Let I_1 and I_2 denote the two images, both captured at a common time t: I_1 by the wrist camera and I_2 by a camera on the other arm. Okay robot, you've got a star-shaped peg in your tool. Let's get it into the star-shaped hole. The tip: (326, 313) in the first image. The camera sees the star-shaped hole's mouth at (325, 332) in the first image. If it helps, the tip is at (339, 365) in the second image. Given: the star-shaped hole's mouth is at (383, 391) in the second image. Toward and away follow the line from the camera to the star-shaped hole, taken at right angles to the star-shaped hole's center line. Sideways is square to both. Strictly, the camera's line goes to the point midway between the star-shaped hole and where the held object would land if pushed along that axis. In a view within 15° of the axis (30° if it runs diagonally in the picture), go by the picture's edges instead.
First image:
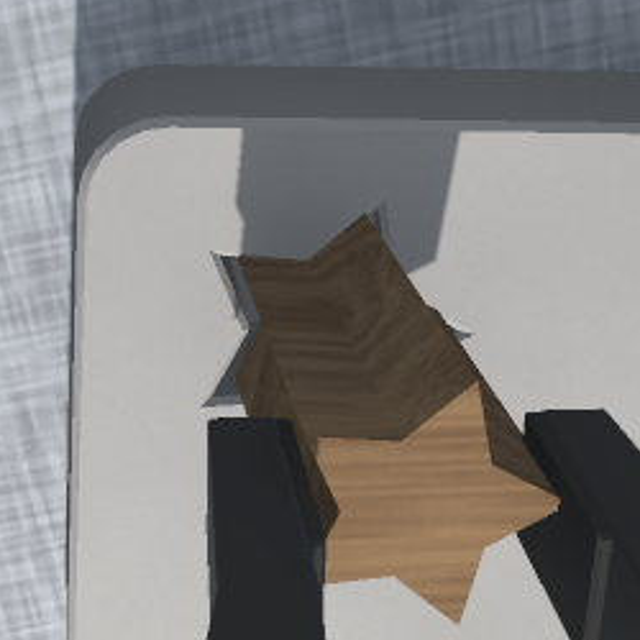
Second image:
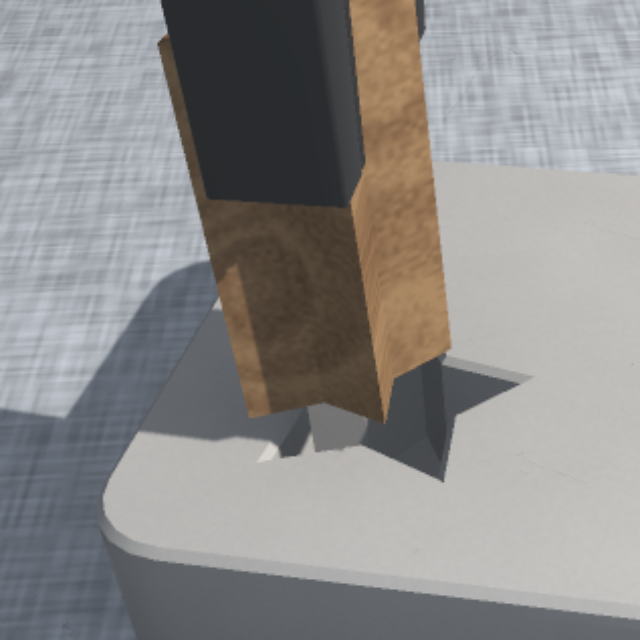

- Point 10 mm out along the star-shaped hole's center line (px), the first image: (340, 370)
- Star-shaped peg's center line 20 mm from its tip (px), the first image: (362, 388)
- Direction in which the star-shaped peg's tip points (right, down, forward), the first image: [-0.02, -0.32, 0.95]
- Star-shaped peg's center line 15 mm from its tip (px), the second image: (320, 257)
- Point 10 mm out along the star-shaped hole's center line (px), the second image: (375, 324)
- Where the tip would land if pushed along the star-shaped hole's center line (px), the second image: (343, 393)
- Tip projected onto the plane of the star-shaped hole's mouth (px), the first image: (319, 298)

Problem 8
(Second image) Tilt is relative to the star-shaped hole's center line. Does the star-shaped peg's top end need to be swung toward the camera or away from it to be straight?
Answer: The top end needs to be swung toward the camera.

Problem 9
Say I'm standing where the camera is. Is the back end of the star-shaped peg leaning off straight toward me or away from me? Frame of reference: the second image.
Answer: Away

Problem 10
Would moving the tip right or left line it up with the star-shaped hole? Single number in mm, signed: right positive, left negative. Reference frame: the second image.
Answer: 4.9

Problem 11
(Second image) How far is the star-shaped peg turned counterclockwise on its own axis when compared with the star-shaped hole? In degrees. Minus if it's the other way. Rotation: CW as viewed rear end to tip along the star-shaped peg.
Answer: 3

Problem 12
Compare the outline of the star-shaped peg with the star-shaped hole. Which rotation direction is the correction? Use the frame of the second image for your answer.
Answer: Clockwise
